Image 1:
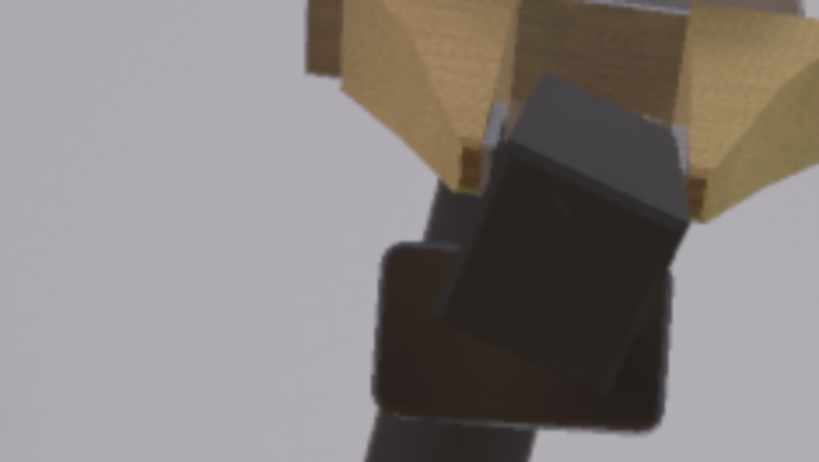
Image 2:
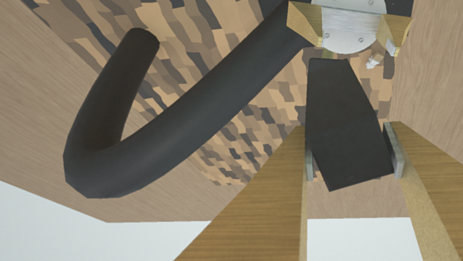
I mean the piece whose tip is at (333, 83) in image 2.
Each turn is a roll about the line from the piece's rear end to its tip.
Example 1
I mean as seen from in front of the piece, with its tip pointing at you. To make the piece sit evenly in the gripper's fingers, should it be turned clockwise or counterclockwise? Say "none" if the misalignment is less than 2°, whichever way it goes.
counterclockwise
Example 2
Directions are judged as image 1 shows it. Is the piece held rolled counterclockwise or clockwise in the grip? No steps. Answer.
clockwise
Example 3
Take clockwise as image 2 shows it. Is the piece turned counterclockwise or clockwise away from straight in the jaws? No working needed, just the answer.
counterclockwise
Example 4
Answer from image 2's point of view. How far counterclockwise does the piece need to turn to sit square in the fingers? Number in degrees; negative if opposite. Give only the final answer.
-17.6
